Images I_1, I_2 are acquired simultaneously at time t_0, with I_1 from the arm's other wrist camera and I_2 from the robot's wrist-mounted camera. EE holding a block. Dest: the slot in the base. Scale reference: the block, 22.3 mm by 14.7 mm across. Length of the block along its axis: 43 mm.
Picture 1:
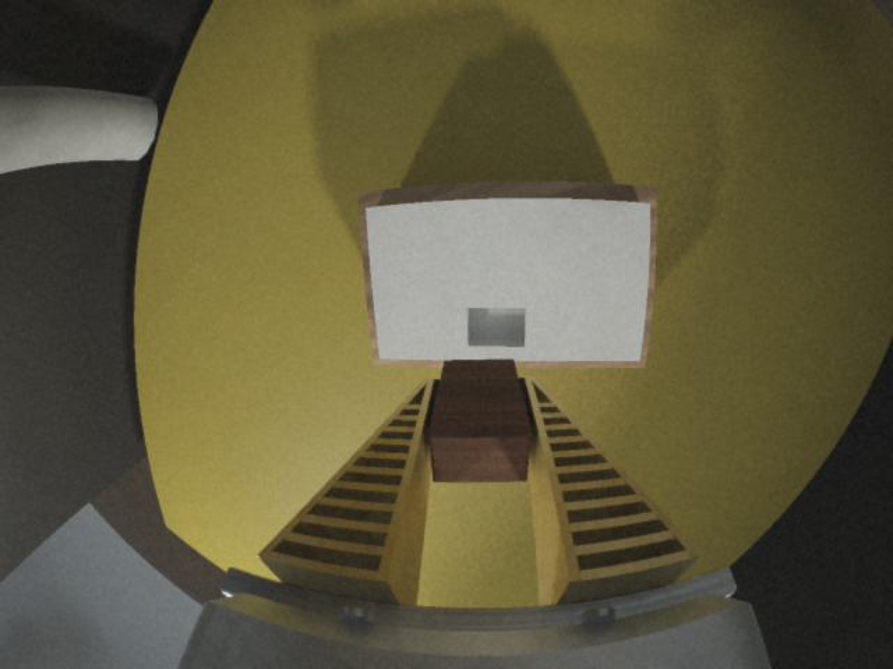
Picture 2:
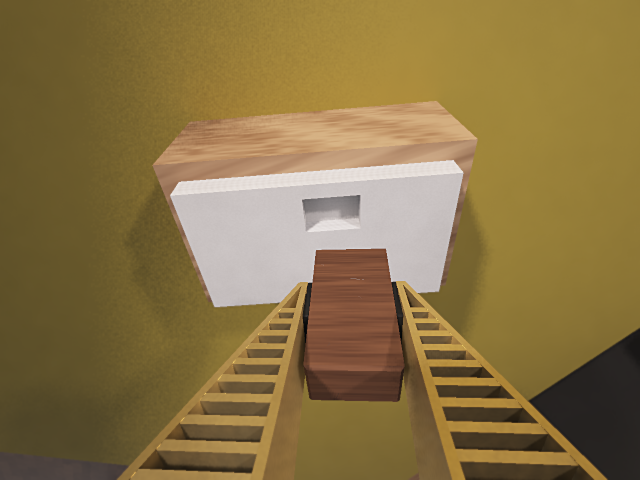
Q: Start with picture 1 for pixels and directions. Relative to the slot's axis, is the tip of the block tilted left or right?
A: Left
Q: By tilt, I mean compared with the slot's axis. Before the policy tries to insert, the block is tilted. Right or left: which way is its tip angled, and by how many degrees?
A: Left, 4.9 degrees
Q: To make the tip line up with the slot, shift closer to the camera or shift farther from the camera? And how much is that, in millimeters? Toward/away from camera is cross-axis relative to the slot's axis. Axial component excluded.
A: 6.3 mm closer
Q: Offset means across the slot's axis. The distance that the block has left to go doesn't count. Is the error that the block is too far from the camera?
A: Yes
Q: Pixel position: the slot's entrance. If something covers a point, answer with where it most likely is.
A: (496, 327)
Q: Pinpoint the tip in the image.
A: (479, 378)
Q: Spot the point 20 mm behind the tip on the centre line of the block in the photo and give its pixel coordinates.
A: (479, 409)
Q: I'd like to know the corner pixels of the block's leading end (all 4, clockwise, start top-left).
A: (447, 361), (510, 360), (510, 395), (448, 396)
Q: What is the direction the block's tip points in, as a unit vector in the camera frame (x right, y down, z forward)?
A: [0.08, -0.32, 0.94]
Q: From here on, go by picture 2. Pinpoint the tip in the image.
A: (351, 264)
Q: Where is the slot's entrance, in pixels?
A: (332, 214)
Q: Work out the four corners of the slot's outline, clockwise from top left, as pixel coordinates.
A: (301, 199), (360, 194), (360, 228), (305, 232)
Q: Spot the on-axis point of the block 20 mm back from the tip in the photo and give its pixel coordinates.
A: (352, 310)
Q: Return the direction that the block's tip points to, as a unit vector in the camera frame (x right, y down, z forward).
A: [0.06, -0.60, 0.80]
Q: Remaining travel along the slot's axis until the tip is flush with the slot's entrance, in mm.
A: 40.1 mm
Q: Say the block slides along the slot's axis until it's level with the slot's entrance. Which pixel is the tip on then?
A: (341, 202)
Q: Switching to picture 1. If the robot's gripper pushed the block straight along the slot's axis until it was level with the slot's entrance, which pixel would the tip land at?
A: (486, 340)
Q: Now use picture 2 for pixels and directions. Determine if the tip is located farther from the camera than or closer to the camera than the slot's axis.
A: Closer
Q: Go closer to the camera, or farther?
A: Farther.
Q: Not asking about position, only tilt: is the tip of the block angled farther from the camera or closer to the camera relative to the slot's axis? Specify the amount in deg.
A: 1.1° farther
